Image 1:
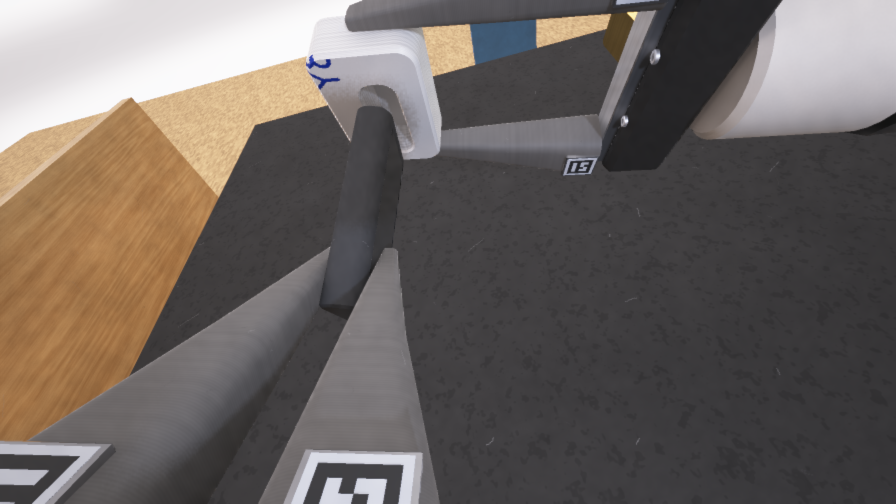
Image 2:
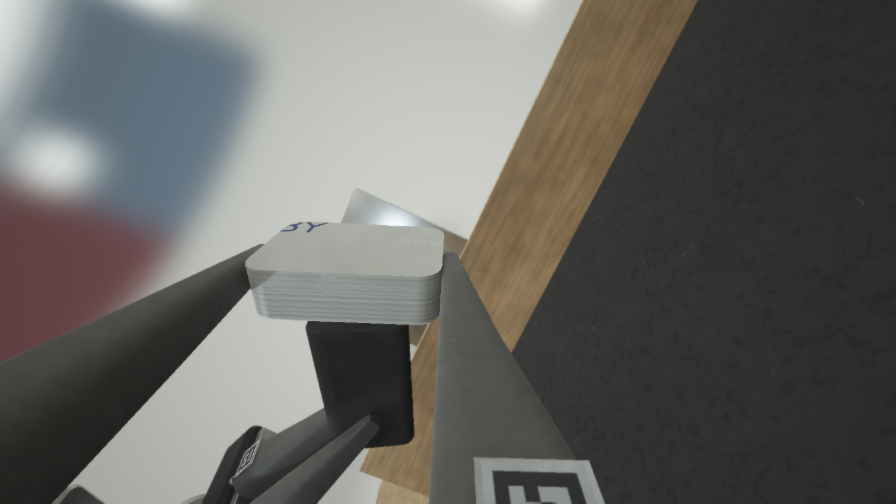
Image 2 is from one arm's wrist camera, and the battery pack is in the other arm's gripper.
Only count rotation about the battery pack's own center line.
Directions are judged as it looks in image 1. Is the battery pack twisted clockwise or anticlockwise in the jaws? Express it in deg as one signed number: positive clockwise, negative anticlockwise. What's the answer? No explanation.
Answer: -1.7

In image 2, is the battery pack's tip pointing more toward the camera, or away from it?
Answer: Toward

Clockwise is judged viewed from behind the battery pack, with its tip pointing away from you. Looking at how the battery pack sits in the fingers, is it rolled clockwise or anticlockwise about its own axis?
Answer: Anticlockwise

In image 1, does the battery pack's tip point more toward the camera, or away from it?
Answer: Away

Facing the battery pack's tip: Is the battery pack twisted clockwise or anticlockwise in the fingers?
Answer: Clockwise
